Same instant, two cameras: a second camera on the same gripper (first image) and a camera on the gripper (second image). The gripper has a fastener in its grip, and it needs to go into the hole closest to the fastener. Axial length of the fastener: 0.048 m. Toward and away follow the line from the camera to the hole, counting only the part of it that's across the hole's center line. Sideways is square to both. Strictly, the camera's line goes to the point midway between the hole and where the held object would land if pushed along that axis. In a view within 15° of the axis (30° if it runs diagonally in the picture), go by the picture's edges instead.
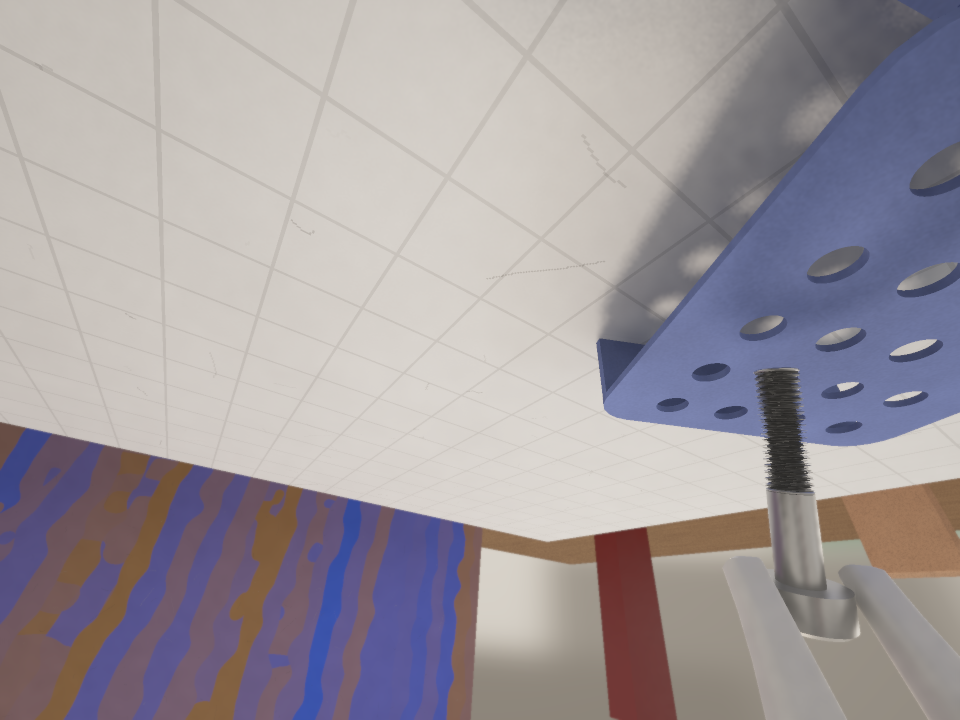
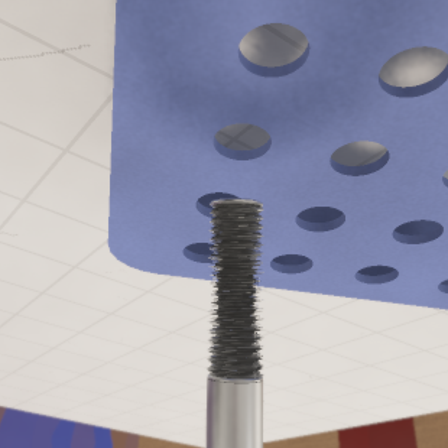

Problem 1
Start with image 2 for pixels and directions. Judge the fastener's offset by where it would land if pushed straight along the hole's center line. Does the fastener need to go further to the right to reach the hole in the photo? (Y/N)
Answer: Y
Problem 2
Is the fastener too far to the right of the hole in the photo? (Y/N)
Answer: N
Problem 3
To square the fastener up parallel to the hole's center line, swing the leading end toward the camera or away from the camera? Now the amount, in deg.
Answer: 24.1 degrees away
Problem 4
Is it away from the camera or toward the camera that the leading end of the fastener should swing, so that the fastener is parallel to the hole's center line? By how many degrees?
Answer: 24.1 degrees away
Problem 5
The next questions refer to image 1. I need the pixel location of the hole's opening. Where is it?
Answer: [762, 328]
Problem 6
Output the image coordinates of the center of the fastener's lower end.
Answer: [775, 370]
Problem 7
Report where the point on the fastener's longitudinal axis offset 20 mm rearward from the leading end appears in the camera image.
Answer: [787, 468]
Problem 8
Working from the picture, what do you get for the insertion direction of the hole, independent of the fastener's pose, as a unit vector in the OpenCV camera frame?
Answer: [0.07, -0.82, 0.56]
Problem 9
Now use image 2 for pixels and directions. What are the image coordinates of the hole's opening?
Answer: [242, 142]
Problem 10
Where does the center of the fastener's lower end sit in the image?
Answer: [236, 202]
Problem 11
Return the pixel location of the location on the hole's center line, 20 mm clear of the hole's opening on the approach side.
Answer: [239, 257]
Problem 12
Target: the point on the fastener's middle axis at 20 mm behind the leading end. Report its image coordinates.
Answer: [235, 344]
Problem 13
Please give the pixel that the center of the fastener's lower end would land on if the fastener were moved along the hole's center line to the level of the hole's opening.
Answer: [238, 144]
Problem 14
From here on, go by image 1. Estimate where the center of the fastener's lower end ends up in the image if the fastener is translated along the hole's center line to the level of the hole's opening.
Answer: [758, 329]
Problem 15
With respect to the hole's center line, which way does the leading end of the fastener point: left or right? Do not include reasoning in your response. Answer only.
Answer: Right
